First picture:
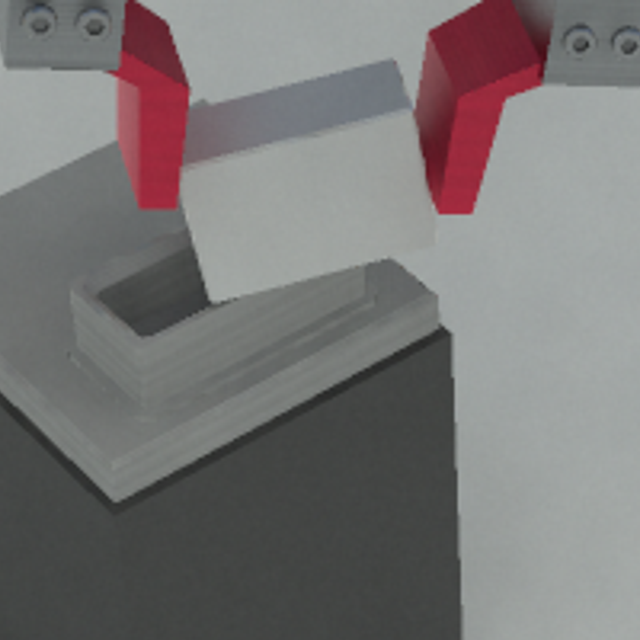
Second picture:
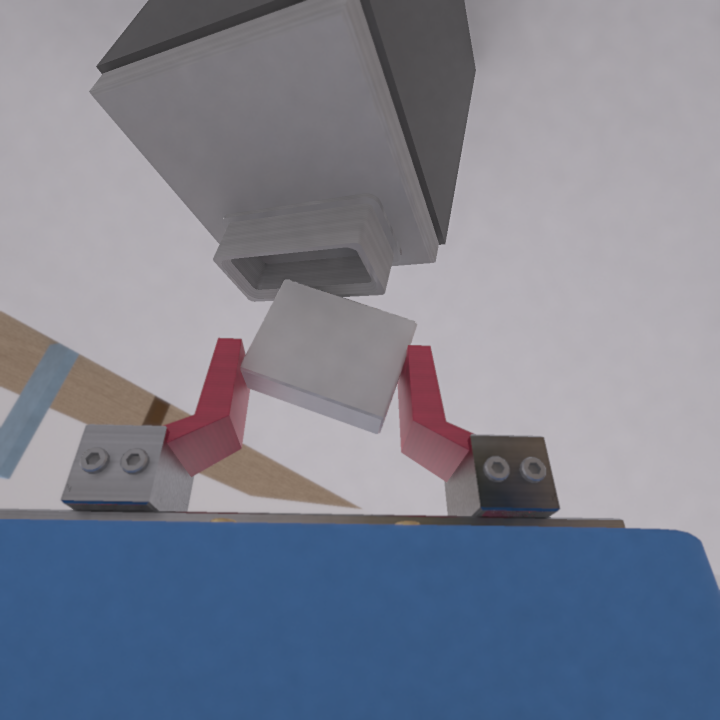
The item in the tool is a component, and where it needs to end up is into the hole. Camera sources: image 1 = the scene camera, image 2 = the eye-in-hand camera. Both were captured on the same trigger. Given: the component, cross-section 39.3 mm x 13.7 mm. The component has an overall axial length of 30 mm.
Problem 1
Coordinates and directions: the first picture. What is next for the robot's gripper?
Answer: Tilt the component's tail end 7 degrees right and 2 degrees to the far side, pivoting on its leading end. Turn it 25 degrees counterclockwise, as seen from its tail end. Shift the component 17 mm left and 4 mm to the far side. Then guide it straight in.

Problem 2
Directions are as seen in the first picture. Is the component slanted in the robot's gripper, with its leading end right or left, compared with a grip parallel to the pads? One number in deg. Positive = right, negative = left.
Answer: 19
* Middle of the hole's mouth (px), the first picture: (216, 257)
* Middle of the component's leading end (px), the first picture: (318, 249)
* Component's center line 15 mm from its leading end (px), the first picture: (301, 182)
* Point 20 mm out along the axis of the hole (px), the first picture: (206, 163)
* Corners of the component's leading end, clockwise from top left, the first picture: (199, 253), (419, 196), (436, 245), (214, 303)
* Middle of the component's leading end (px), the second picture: (349, 311)
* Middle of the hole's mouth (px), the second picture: (297, 276)
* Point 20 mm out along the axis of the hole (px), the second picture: (276, 336)
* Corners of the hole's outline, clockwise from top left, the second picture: (226, 264), (352, 252), (371, 288), (253, 295)
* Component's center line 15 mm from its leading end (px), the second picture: (331, 355)
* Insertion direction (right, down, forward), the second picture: [0.21, -0.87, 0.45]
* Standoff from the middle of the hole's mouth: 4 mm
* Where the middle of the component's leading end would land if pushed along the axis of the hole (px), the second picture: (352, 301)
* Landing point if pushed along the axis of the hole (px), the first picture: (319, 266)
